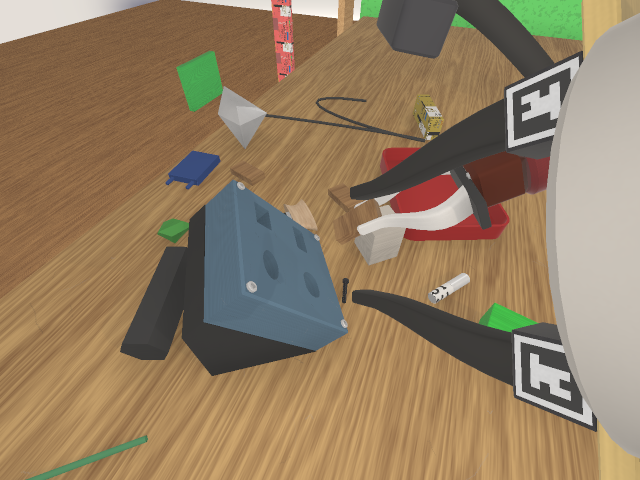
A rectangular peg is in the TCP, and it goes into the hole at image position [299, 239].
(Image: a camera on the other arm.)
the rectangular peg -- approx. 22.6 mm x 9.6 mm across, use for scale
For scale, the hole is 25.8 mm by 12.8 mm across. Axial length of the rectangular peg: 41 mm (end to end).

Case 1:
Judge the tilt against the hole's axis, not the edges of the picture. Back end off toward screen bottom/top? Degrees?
Toward screen bottom, 6°
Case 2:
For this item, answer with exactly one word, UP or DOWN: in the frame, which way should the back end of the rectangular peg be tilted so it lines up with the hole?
UP
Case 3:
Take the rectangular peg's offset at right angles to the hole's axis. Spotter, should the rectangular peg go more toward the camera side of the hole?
Yes
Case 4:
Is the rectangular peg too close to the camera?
No.
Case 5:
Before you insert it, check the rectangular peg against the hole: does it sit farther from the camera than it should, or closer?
Farther
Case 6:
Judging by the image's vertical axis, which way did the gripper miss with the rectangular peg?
Down
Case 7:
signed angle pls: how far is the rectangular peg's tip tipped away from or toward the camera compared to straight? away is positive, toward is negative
+6°
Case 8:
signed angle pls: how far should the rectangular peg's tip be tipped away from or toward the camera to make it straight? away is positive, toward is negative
-6°
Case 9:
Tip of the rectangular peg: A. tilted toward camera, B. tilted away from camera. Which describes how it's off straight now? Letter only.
B
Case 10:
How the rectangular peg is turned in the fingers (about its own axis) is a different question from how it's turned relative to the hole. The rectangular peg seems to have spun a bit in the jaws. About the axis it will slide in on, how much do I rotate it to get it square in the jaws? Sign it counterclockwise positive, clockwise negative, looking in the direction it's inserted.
-8°
